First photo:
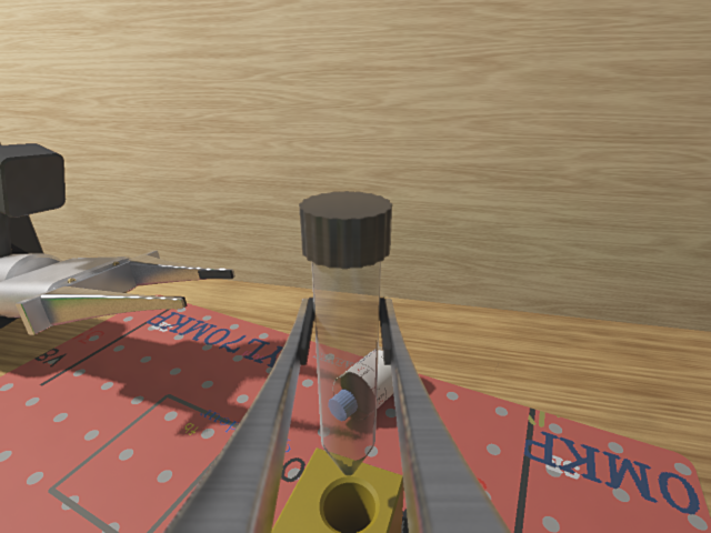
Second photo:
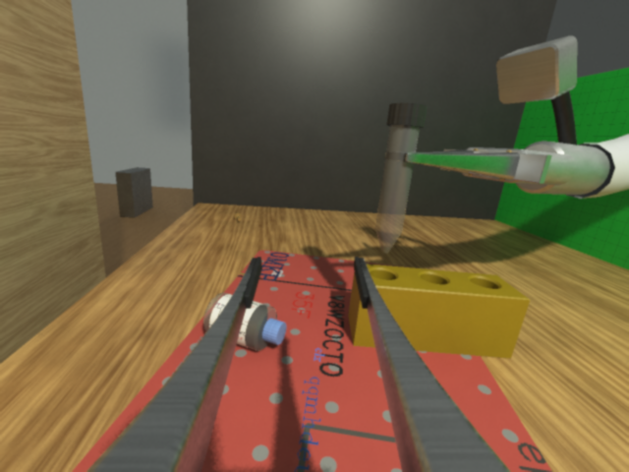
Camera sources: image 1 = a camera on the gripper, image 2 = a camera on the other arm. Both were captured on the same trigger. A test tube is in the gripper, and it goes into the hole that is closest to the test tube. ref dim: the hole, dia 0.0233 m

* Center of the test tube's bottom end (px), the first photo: (348,470)
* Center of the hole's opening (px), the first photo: (349,504)
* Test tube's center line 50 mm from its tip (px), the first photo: (347,379)
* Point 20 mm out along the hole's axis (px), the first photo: (348,474)
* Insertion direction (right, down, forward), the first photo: [0.01, 0.90, 0.44]
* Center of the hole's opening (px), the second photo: (383,273)
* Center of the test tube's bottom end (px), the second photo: (385,251)
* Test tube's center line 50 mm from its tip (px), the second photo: (394,194)
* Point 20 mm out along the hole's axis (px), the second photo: (386,252)
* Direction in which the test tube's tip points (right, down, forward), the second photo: [-0.08, 0.96, 0.28]
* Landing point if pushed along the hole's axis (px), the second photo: (381,273)
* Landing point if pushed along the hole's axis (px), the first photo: (349,500)

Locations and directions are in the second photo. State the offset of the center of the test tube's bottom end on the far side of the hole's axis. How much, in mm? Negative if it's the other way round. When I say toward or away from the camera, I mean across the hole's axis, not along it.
-0.9

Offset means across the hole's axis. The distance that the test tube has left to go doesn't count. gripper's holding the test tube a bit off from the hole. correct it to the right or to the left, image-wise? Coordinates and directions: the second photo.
to the right

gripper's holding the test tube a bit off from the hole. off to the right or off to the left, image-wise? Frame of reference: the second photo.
to the left

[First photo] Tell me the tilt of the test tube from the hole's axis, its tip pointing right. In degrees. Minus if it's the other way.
-0.6
